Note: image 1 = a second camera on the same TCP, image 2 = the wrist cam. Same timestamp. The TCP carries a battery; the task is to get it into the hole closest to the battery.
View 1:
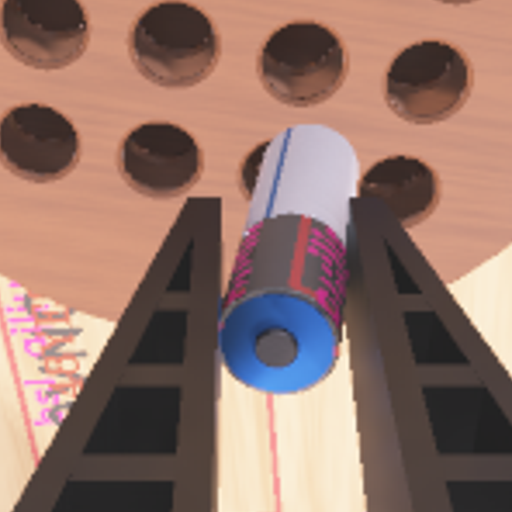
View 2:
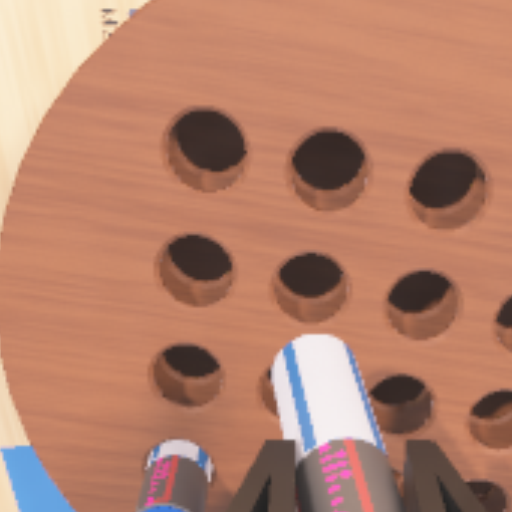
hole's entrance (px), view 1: [302, 63]
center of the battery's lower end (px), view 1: [310, 168]
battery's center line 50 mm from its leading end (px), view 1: [276, 344]
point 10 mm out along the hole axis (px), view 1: [305, 86]
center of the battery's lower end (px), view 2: [314, 371]
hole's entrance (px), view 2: [310, 291]
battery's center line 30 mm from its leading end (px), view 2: [341, 475]
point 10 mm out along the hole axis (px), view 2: [310, 310]
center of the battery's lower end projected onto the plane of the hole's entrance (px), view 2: [313, 288]
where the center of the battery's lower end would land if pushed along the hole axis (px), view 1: [299, 67]
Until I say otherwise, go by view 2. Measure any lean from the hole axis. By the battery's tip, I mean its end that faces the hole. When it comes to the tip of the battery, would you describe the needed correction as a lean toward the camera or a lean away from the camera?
Away
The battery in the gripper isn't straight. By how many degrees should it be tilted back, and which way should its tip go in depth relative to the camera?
5°, tip away from the camera
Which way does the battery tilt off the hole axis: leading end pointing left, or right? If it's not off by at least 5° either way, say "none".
left
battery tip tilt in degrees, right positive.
-7
